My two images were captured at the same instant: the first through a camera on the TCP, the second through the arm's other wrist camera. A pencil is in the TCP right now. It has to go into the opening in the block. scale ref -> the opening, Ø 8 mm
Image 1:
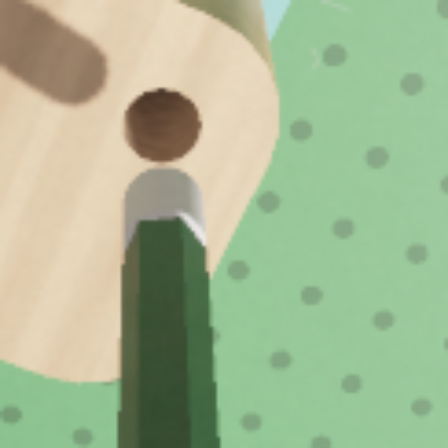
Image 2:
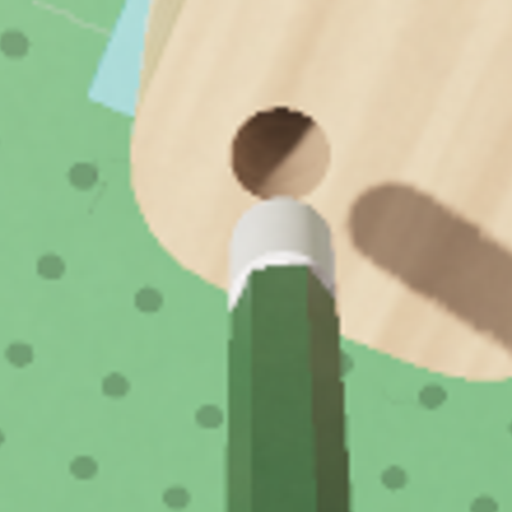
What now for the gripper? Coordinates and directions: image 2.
It's lined up and straight, so guide it straight in.
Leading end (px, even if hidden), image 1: (163, 199)
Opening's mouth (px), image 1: (161, 126)
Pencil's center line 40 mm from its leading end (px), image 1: (167, 419)
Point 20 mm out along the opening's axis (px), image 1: (163, 208)
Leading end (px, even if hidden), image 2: (282, 240)
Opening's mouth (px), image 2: (280, 155)
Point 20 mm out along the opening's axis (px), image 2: (282, 258)
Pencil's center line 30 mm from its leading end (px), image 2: (286, 438)
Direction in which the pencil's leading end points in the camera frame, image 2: [0.01, -0.53, 0.85]
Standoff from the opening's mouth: 17.3 mm
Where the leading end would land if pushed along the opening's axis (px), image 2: (280, 152)
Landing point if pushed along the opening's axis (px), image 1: (161, 128)
